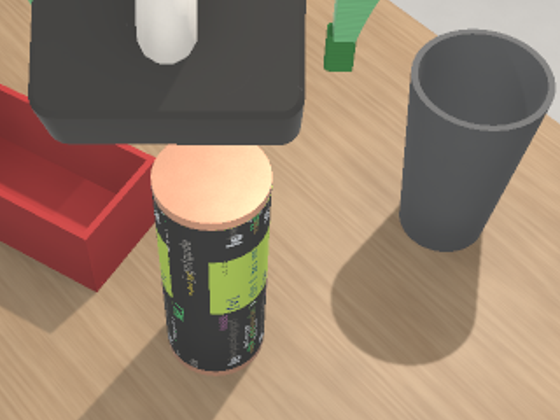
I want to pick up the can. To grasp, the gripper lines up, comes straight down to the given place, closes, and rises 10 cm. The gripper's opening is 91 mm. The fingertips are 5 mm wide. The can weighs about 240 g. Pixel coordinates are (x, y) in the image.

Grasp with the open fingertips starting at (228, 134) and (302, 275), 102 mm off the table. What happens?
It slips out as the fingers close.
